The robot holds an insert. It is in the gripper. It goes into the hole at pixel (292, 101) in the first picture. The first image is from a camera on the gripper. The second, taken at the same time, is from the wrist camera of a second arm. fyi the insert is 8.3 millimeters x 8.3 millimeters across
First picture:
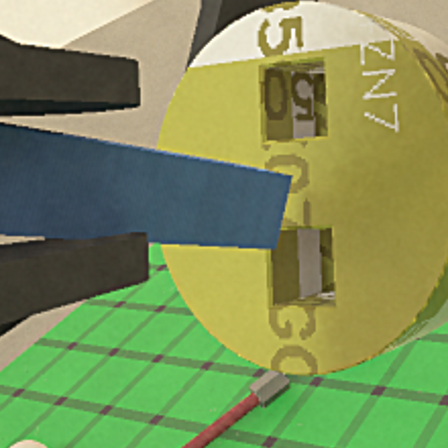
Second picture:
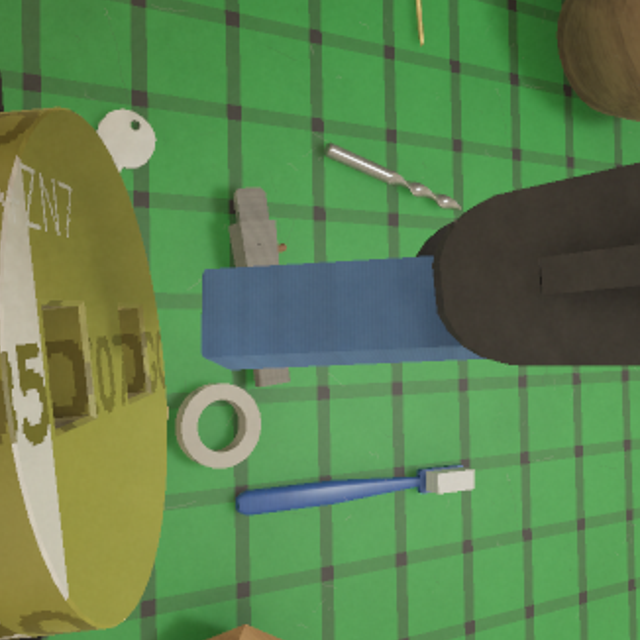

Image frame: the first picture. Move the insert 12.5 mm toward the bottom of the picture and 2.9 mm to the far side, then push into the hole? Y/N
No. That move goes the wrong way. Swing the insert's tail end 8.6° toward the bottom of the picture and 3.3° to the near side, pivoting on its leading end. Roll it 12.5° counterclockwise, as seen from its tail end. Shift the insert 12.5 mm toward the top of the picture and 2.9 mm to the far side. Then guide it straight in.
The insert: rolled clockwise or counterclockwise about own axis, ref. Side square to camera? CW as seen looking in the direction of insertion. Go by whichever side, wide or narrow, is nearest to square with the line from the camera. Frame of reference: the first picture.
Clockwise
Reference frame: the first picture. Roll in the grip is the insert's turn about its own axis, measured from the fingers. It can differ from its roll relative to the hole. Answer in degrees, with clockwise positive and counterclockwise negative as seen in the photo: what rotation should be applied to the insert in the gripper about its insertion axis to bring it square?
-12.2°
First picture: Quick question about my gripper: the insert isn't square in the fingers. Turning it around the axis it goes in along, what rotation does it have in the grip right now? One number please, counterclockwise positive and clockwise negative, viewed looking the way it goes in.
-12.2°
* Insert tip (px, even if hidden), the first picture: [259, 206]
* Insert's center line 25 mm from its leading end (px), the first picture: [57, 182]
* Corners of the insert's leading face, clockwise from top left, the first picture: [242, 168], [291, 179], [276, 245], [227, 232]
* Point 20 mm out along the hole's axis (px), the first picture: [172, 91]
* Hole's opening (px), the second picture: [71, 363]
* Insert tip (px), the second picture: [214, 322]
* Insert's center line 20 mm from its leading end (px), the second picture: [420, 311]
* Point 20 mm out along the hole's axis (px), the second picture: [317, 338]
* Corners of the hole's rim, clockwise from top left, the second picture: [43, 304], [83, 306], [95, 414], [57, 430]
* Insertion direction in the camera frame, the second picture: [-0.99, 0.10, -0.03]
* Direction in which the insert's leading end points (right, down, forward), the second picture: [-0.99, 0.05, 0.12]
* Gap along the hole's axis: 9.9 mm
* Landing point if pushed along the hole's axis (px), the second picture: [111, 332]
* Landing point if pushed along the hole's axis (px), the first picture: [311, 200]
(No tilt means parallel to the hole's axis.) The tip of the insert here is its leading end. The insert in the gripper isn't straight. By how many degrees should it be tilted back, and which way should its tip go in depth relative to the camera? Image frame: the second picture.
8.7°, tip toward the camera
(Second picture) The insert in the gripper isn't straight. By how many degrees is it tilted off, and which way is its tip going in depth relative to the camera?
8.7°, tip away from the camera
